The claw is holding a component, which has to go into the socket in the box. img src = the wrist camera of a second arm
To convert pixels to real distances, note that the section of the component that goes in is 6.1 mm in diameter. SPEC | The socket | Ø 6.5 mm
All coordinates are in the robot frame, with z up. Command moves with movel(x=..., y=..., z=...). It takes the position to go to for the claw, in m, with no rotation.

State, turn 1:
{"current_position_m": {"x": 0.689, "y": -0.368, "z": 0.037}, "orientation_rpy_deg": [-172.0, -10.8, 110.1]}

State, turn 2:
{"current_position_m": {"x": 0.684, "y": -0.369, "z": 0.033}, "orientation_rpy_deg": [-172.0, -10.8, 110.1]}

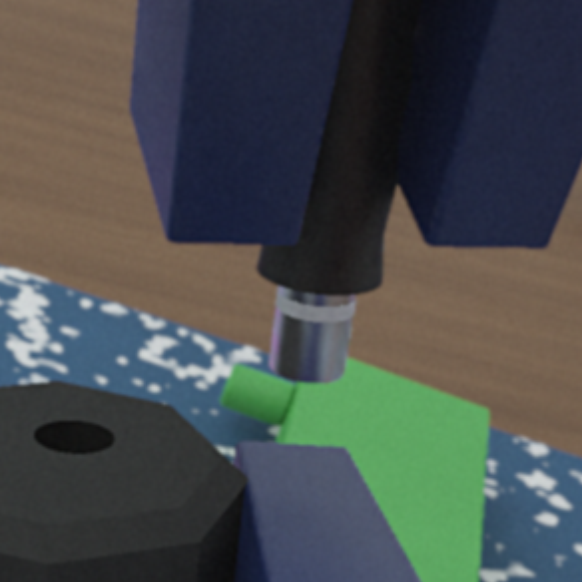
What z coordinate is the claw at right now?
0.033
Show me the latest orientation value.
[-172.0, -10.8, 110.1]
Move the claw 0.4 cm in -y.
movel(x=0.684, y=-0.373, z=0.033)
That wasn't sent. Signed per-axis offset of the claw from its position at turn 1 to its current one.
{"x": -0.005, "y": -0.001, "z": -0.004}
